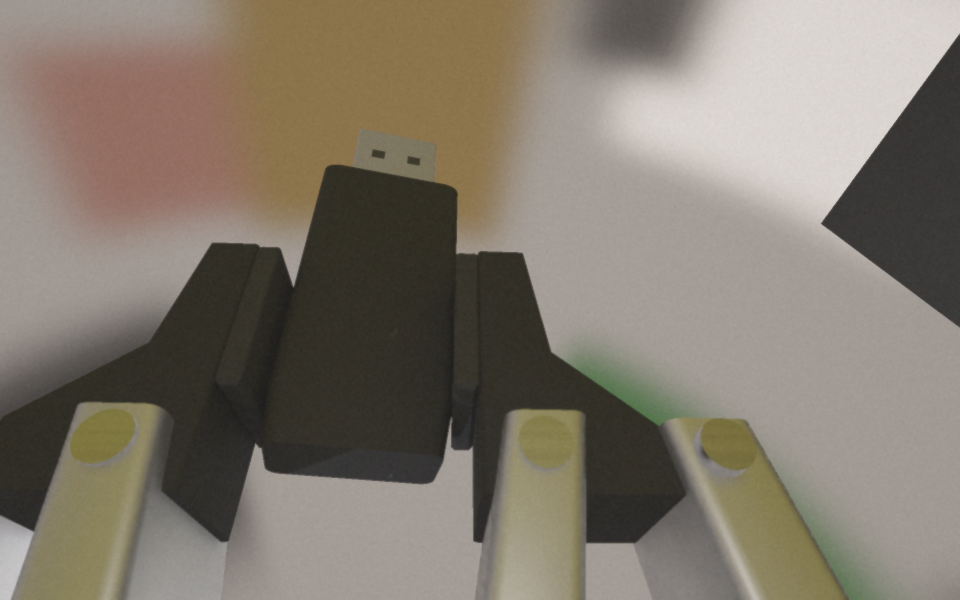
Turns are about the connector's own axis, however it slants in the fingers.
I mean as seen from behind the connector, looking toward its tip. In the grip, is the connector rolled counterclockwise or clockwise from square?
clockwise
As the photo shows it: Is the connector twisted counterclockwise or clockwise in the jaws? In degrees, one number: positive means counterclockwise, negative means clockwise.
-11
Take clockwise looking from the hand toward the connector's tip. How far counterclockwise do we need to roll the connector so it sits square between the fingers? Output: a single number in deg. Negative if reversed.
11
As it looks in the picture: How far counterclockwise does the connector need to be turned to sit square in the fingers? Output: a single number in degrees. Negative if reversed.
11
